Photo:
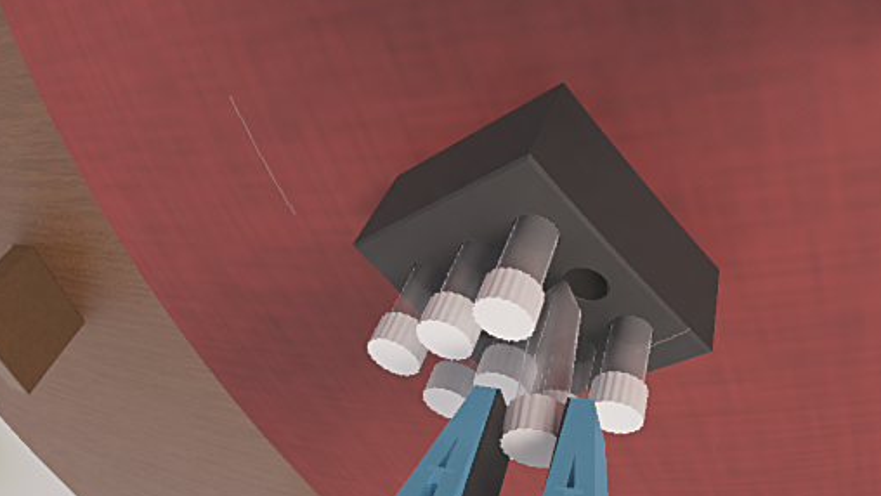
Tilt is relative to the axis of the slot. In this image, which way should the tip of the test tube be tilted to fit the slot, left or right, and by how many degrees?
Right, 4.8 degrees

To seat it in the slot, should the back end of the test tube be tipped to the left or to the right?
left

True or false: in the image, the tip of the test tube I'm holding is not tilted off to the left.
False

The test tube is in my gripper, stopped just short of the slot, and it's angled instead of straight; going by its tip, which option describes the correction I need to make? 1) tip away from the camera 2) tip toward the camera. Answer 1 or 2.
2

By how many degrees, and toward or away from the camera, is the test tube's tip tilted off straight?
5.3 degrees, away from the camera.

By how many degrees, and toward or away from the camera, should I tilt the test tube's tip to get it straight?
5.3 degrees, toward the camera.

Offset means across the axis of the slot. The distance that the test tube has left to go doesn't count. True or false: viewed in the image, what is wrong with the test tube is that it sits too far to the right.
False

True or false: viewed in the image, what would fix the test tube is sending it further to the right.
True
